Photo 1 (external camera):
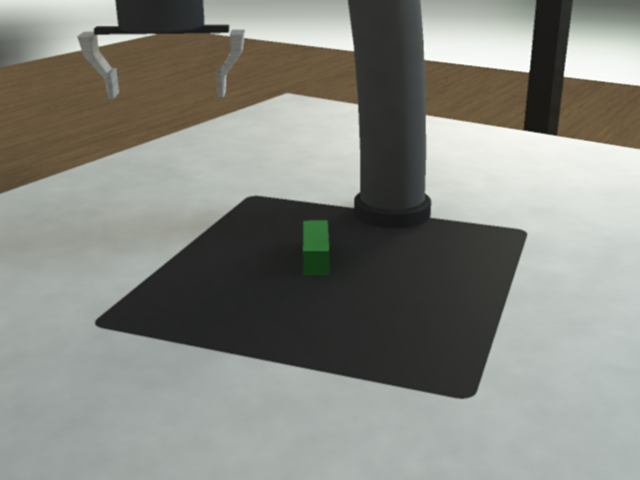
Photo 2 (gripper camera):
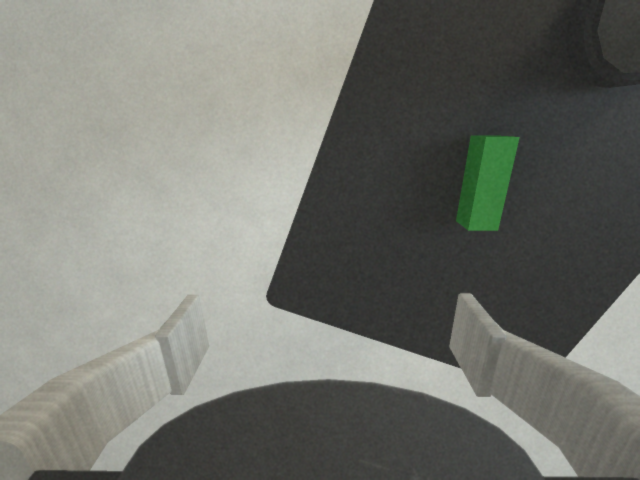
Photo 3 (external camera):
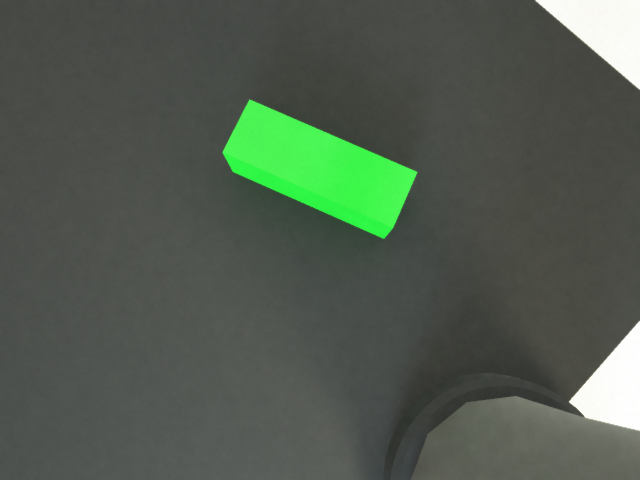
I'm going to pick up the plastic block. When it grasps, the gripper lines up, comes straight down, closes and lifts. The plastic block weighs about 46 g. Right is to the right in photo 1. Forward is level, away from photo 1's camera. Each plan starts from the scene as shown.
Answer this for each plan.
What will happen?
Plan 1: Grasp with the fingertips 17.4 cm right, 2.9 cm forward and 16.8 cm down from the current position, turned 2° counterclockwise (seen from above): A finger hits the plastic block on the way in.
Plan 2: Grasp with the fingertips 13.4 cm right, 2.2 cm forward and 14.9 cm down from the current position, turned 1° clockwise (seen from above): The fingers miss it, and close on air.
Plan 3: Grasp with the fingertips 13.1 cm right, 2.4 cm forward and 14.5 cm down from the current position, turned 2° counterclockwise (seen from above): The fingers miss it, and close on air.
